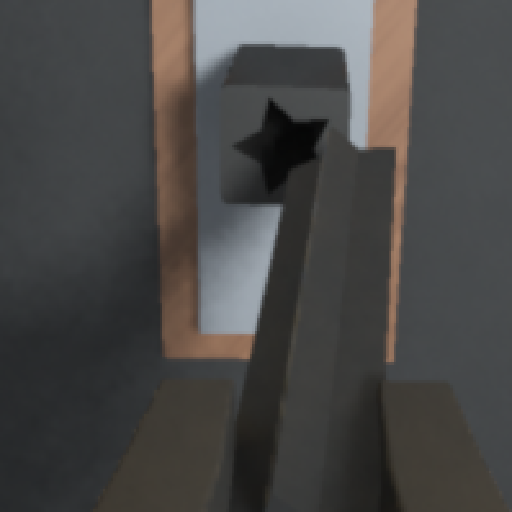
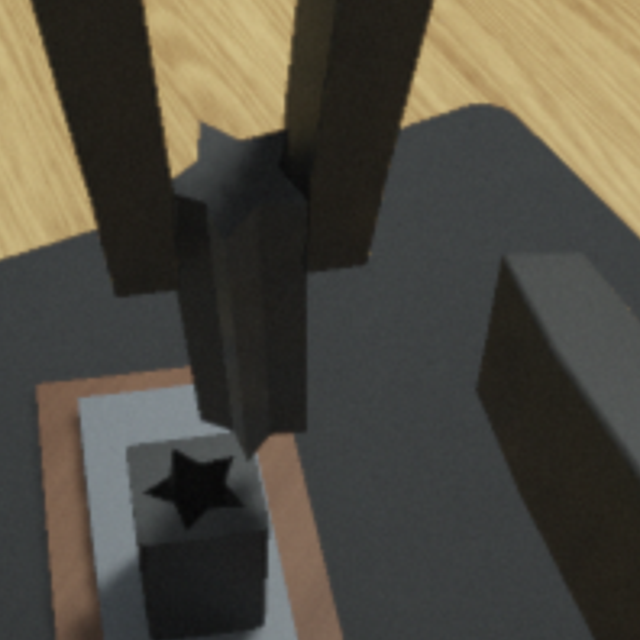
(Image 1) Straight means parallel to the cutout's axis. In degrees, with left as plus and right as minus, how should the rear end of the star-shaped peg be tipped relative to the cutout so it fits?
-5°
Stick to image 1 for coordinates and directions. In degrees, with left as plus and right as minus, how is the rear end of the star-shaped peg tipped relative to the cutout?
+5°
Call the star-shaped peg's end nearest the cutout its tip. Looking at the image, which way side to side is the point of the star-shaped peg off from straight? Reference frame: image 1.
Right
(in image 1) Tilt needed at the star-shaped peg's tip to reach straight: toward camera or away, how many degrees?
Away, 14°
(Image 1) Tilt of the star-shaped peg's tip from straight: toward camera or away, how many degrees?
Toward, 14°
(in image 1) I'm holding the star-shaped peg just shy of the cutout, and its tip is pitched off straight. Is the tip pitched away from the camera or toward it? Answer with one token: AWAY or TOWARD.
TOWARD
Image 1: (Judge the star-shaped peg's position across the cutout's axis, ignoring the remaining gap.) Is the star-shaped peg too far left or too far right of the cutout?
right
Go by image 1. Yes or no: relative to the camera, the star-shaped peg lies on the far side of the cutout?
No
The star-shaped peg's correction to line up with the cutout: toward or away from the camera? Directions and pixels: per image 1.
Away
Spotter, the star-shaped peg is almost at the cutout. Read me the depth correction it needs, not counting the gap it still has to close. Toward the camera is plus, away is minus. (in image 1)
-1.5 mm
